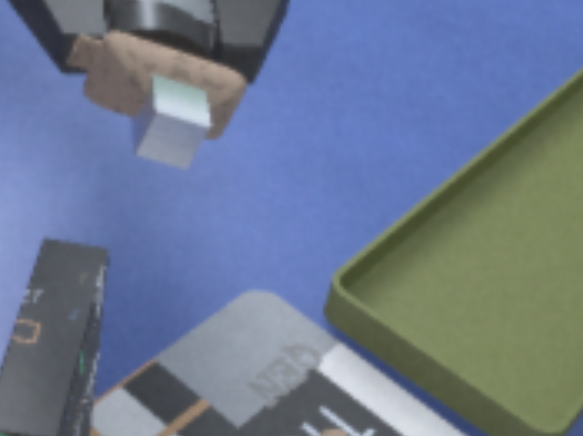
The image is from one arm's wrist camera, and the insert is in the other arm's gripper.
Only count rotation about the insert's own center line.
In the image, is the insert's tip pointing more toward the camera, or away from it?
Toward
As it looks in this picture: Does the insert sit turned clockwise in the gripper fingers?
Yes
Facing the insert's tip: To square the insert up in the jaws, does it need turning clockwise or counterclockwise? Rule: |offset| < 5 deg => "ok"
Counterclockwise
